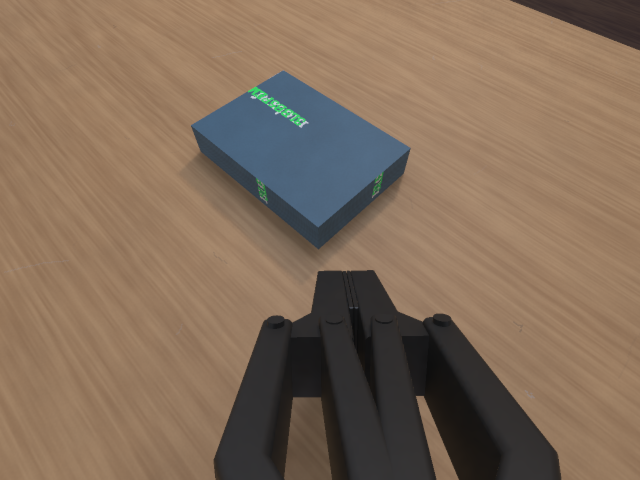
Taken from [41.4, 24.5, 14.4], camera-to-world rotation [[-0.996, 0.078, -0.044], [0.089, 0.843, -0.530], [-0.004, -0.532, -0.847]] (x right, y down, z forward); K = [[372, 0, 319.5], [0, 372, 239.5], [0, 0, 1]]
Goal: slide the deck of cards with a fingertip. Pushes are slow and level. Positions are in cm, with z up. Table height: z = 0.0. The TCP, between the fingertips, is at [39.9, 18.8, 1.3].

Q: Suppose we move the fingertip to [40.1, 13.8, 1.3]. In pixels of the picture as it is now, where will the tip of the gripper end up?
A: [326, 191]

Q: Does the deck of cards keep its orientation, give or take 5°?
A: Yes.

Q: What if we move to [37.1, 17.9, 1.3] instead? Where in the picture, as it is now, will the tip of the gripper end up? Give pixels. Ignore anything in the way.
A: [412, 265]

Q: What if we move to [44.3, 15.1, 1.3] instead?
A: [232, 223]

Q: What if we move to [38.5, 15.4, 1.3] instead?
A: [367, 218]
